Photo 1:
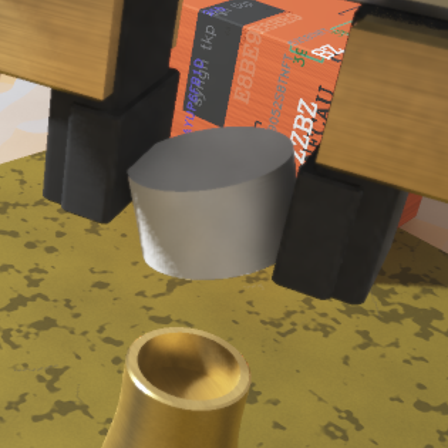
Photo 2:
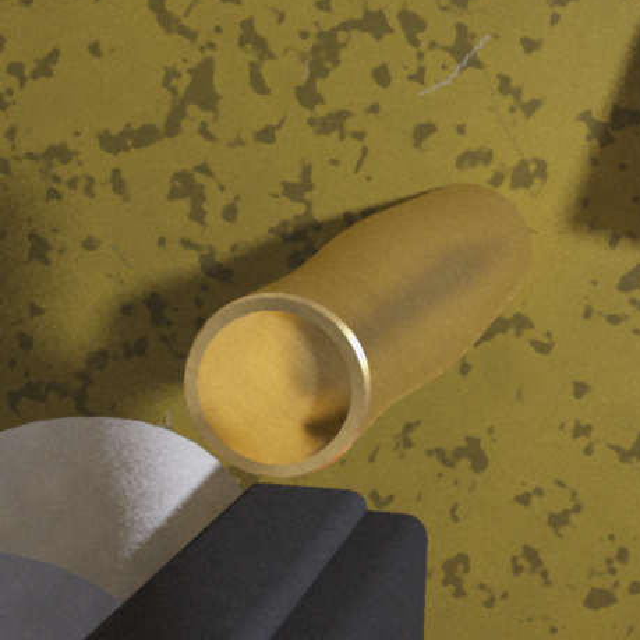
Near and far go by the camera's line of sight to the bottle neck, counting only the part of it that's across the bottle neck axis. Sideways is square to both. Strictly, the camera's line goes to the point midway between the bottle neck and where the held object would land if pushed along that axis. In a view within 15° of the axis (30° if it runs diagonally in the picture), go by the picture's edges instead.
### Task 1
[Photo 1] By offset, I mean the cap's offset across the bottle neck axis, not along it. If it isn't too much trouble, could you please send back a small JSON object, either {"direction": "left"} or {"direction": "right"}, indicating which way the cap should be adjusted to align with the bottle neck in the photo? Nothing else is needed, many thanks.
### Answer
{"direction": "left"}
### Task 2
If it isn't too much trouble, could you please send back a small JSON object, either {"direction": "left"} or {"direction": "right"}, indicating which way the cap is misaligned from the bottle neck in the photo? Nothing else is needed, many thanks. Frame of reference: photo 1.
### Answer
{"direction": "right"}
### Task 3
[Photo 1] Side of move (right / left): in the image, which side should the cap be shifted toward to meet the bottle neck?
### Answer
Left
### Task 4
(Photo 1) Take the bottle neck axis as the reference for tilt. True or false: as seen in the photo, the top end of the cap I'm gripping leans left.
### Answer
True
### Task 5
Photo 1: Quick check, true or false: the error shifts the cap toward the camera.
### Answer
False
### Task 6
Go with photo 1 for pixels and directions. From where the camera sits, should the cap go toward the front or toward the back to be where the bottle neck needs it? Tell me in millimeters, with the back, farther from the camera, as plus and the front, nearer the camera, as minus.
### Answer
-4 mm
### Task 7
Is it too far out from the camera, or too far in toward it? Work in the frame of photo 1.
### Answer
Too far out from the camera, 4 mm.
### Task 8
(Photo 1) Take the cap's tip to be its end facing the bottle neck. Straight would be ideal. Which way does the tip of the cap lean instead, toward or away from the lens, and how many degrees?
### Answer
Toward the lens, 4°
